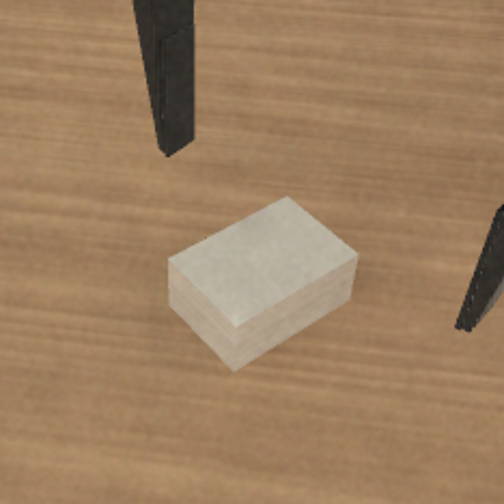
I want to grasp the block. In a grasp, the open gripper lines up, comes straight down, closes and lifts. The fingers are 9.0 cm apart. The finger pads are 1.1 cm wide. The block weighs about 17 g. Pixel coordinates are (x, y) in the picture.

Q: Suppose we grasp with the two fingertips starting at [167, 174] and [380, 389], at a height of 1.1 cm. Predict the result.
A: It's held firmly, and lifts cleanly.
